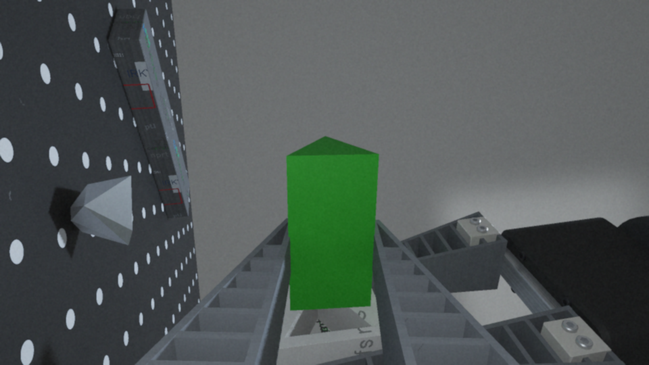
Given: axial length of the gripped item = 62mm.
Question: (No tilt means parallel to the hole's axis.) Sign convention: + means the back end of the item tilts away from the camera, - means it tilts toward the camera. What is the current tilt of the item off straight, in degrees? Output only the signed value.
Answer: +7

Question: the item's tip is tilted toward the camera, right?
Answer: yes

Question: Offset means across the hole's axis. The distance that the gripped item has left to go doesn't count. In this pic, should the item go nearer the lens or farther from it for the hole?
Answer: Farther

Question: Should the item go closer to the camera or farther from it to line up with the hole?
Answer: Farther

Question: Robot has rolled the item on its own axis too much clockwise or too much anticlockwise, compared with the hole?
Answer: clockwise
